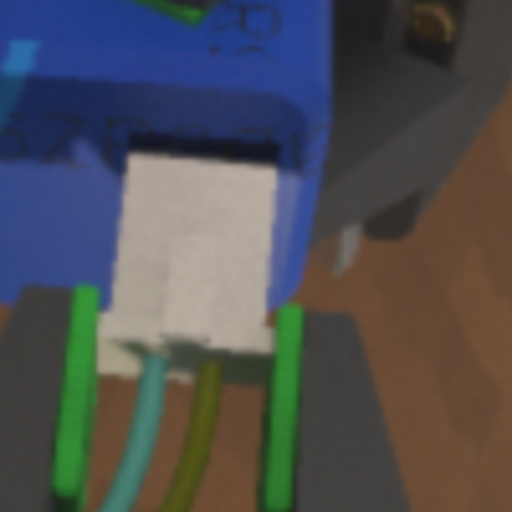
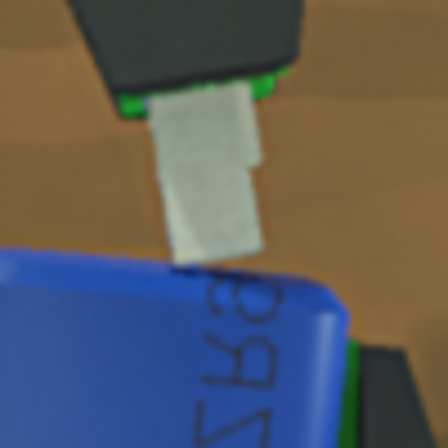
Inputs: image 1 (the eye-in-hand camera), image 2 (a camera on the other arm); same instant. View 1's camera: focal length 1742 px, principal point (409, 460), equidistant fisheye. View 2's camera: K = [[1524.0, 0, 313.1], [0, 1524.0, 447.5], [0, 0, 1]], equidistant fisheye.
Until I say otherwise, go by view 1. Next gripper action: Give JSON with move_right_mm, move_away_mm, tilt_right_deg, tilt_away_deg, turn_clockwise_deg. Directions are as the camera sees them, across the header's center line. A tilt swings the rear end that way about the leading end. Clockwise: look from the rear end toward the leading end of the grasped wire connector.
{"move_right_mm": 0.0, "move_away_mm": 0.0, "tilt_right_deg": 3, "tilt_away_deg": -15, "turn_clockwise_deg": 1}

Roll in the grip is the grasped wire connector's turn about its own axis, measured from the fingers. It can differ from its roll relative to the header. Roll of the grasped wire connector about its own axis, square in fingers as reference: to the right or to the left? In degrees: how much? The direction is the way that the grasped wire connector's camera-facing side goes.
0 degrees
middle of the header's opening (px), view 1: (202, 168)
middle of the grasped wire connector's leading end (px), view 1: (201, 178)
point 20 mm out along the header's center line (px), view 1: (192, 371)
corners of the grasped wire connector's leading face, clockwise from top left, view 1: (129, 151), (277, 166), (269, 205), (128, 191)
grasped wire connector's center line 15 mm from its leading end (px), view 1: (184, 355)
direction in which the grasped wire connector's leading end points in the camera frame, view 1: [0.04, -0.95, 0.32]
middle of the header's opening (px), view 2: (215, 274)
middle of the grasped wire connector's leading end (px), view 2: (216, 260)
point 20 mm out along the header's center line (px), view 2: (241, 28)
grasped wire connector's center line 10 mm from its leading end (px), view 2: (196, 138)
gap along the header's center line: 1.2 mm
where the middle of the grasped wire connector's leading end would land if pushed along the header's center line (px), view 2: (215, 274)
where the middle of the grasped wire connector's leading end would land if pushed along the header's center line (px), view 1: (201, 168)

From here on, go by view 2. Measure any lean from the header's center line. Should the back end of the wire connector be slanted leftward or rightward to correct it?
It should be slanted rightward.

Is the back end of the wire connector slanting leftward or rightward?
It slants leftward.

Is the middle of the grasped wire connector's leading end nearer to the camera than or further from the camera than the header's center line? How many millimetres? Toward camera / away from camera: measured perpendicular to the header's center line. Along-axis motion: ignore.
0.0 mm
